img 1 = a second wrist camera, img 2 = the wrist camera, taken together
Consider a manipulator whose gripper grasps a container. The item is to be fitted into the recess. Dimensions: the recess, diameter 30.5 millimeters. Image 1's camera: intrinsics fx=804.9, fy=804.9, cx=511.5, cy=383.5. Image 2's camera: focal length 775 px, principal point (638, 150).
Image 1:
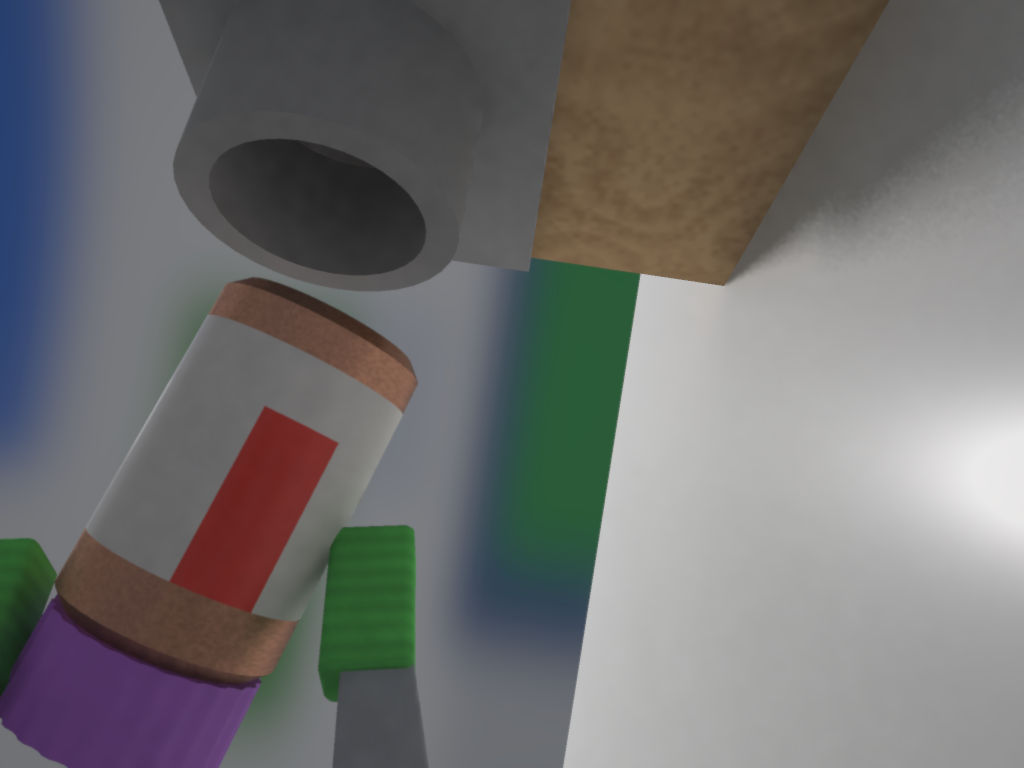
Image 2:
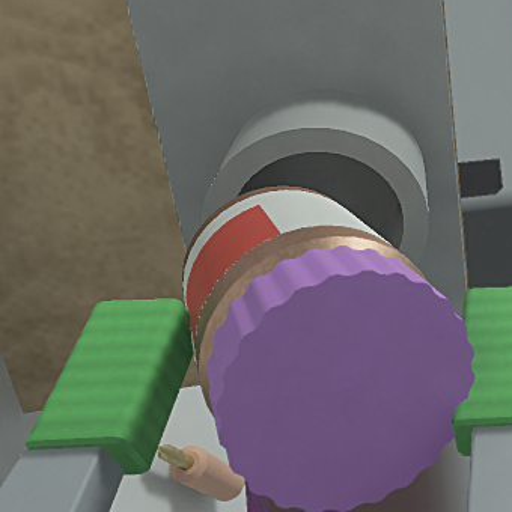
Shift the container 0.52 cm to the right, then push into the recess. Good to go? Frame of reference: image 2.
Not yet. Swing the container's rear end 11.7 deg to the left and 17.4 deg away from the viewer, pivoting on its leading end. Then make that move, and guide it straight in.
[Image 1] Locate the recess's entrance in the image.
(319, 215)
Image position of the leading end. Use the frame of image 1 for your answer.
(330, 324)
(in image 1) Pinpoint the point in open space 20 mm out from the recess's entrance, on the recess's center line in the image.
(284, 338)
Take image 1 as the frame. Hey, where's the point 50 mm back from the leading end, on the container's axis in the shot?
(138, 682)
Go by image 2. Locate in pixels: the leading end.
(278, 266)
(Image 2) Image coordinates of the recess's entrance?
(319, 226)
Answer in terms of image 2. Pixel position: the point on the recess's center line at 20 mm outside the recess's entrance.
(309, 280)
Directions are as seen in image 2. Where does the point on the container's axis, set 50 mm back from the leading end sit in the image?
(343, 370)
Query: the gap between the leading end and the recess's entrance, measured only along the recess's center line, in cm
1.63 cm
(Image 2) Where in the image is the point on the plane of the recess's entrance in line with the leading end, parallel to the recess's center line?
(289, 223)
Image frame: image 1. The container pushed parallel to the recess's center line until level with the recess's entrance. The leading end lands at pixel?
(356, 226)
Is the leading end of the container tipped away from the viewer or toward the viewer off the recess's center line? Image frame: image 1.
toward
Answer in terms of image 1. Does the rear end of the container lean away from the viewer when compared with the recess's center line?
yes
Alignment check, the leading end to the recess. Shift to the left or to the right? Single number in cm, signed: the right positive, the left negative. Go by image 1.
-0.52
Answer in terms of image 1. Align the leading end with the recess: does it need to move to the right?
no
